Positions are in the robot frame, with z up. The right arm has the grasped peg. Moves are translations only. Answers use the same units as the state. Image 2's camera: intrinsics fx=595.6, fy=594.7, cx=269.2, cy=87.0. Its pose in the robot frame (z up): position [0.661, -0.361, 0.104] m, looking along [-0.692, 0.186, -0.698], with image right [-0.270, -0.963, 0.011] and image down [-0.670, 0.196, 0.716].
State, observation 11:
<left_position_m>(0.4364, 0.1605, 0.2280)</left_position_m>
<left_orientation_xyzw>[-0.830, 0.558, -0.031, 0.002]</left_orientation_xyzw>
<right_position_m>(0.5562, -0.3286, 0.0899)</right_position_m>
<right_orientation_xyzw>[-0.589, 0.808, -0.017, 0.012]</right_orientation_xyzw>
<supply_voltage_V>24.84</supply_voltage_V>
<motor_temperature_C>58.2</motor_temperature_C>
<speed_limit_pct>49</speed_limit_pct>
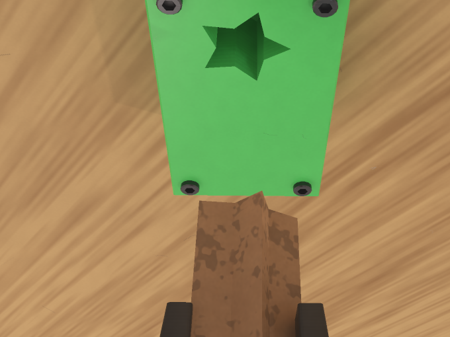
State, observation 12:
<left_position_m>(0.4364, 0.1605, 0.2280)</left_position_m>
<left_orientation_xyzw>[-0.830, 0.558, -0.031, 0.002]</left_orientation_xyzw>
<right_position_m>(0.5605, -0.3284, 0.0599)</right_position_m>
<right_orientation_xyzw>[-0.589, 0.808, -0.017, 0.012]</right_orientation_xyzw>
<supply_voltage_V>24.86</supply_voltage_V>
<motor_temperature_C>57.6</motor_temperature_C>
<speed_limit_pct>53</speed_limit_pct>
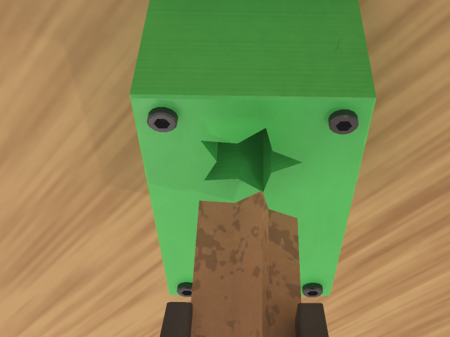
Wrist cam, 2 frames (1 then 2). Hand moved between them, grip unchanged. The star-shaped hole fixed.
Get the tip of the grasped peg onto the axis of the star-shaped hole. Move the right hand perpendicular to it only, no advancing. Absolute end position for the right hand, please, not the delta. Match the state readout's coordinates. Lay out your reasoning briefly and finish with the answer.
Now at (0.5605, -0.3284, 0.0599)
Move by (0.0067, -0.0026, 0.0000)
x: 0.5605 + 0.0067 = 0.5672
y: -0.3284 - 0.0026 = -0.3310
z: 0.0599 + 0.0000 = 0.0599
Answer: (0.5672, -0.3310, 0.0599)
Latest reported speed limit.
53%
